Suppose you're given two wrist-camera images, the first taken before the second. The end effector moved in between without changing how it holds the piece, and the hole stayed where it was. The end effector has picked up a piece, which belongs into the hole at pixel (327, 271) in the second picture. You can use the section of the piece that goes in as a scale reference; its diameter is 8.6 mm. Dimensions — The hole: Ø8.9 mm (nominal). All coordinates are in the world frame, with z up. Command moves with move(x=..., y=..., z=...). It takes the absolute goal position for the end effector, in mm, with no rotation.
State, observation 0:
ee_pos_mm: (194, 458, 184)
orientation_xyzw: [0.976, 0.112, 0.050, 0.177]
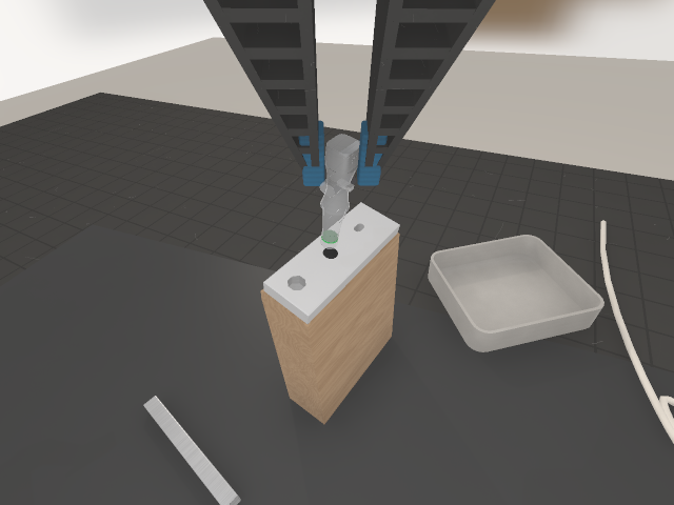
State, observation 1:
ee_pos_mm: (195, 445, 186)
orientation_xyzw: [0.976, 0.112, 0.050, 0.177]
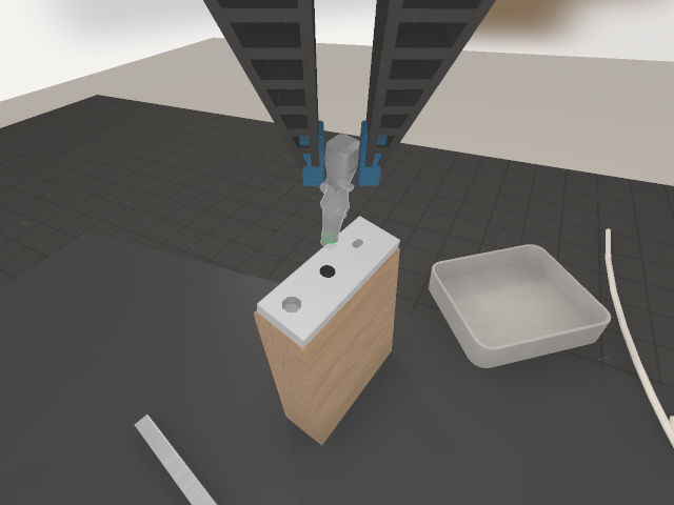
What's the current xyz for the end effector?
(195, 445, 186)
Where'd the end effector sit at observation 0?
(194, 458, 184)
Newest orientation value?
[0.976, 0.112, 0.050, 0.177]
